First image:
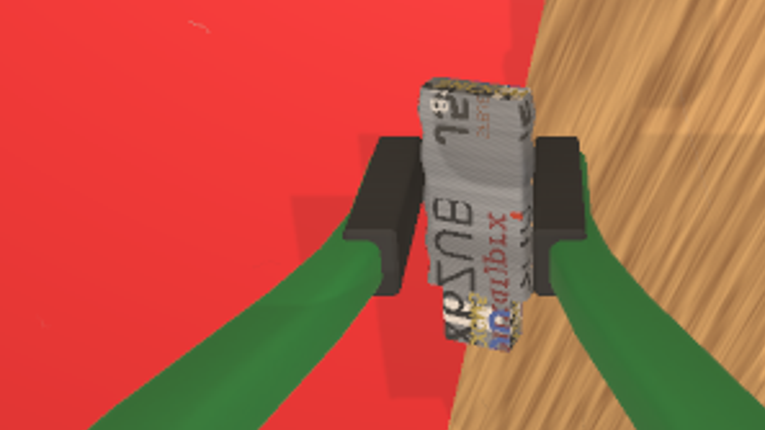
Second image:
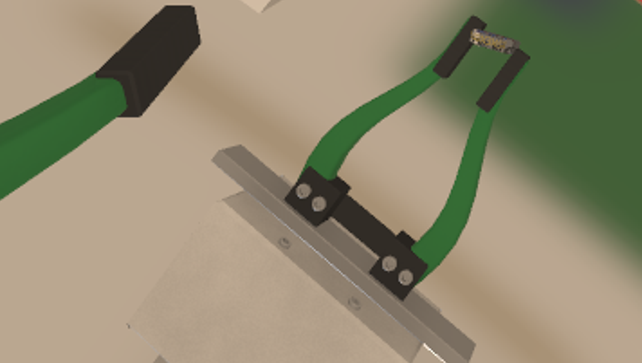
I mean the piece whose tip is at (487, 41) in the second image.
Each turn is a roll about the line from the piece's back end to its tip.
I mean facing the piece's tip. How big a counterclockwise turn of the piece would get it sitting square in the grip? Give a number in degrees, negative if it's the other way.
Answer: -20

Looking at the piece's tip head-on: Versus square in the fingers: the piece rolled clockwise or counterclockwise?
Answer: Counterclockwise

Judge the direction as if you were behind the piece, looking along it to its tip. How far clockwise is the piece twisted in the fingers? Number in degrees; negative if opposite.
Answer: 20
